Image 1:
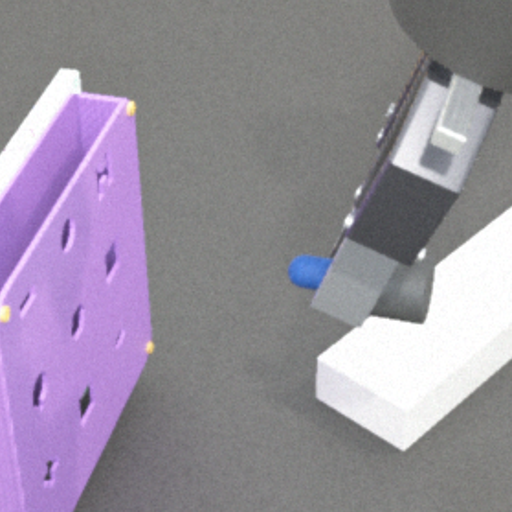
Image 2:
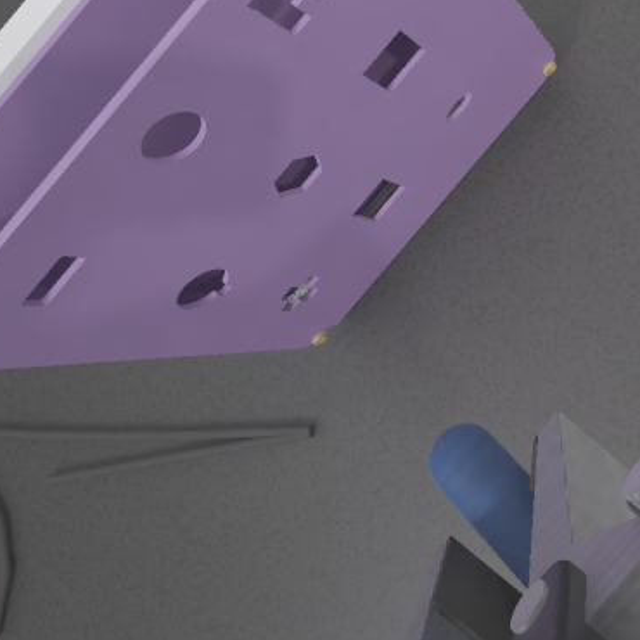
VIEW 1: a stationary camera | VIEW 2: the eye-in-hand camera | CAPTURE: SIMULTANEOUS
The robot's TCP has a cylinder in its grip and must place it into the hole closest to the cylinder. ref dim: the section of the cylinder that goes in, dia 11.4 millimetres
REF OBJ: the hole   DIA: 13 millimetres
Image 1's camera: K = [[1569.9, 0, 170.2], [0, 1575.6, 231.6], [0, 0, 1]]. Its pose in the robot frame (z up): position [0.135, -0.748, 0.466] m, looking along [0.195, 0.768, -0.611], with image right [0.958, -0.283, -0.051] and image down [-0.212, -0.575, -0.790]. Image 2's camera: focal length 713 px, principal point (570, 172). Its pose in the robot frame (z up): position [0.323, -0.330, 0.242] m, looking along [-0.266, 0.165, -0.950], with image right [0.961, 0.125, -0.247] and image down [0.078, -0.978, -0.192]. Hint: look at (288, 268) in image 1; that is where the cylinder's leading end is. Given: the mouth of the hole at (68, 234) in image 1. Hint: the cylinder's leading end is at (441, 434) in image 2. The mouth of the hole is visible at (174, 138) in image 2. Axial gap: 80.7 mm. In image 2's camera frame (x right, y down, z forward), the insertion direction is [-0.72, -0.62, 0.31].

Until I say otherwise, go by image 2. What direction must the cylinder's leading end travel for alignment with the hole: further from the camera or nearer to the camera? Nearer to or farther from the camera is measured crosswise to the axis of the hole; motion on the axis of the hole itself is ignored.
further
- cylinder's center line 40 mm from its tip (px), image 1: (405, 287)
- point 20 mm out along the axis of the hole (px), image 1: (121, 243)
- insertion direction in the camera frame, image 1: [-0.95, -0.15, 0.28]
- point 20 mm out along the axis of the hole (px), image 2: (231, 201)
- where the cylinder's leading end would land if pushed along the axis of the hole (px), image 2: (172, 135)
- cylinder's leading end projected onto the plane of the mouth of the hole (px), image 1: (68, 232)
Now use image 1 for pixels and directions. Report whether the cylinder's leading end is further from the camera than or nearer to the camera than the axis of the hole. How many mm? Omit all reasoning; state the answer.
nearer, 0.2 mm
